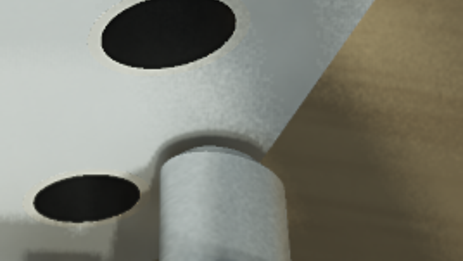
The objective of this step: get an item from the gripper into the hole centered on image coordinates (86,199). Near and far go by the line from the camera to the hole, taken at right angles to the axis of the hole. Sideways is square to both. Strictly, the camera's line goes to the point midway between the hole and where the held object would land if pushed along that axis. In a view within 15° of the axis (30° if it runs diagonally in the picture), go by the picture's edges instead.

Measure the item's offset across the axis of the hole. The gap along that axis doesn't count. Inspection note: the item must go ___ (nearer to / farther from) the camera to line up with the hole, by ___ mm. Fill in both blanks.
Farther from, 7.9 mm

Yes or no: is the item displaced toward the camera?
Yes

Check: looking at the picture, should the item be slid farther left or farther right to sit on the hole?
Farther left

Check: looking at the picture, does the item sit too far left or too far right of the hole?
Too far right

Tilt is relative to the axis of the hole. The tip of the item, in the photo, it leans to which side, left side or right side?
right
